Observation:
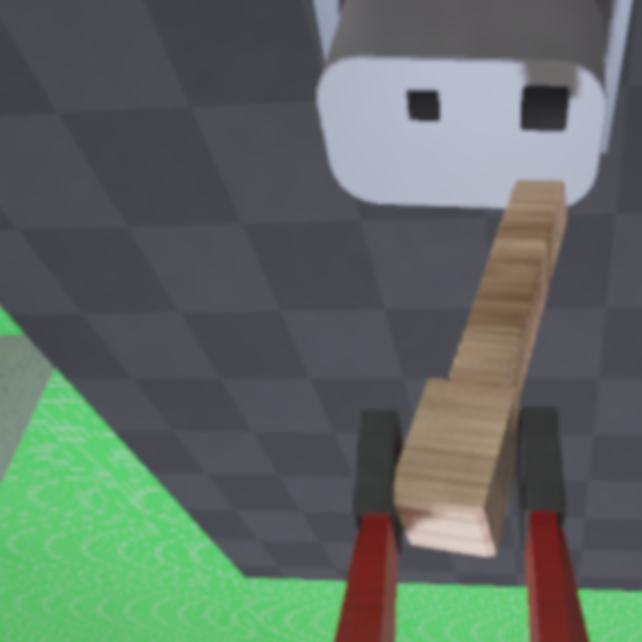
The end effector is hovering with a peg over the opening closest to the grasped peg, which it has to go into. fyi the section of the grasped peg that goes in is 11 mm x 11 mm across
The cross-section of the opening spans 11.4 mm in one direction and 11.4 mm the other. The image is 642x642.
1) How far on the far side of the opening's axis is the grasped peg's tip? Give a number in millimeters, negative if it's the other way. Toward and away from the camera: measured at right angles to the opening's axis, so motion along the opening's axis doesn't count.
2.9

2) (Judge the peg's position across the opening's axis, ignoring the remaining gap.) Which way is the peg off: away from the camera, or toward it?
away

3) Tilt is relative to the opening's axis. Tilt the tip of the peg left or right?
Left

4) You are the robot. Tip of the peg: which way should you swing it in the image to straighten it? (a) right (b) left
b

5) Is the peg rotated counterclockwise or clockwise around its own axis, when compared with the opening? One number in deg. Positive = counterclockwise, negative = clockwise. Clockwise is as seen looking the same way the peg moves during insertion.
8

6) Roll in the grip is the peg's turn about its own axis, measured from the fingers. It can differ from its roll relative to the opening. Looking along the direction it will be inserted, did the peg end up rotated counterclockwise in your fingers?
Yes

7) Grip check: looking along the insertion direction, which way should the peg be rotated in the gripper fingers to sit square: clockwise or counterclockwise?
Clockwise

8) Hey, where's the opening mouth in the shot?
(544, 109)

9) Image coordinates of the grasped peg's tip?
(541, 199)

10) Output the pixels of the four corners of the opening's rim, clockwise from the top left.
(521, 84), (571, 85), (566, 132), (519, 131)

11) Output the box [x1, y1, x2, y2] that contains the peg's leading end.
[517, 179, 564, 218]

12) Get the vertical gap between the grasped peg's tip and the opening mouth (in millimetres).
28.2

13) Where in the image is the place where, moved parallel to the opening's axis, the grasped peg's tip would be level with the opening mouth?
(544, 120)

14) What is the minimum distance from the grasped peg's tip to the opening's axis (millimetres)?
2.9

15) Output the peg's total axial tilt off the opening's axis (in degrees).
10
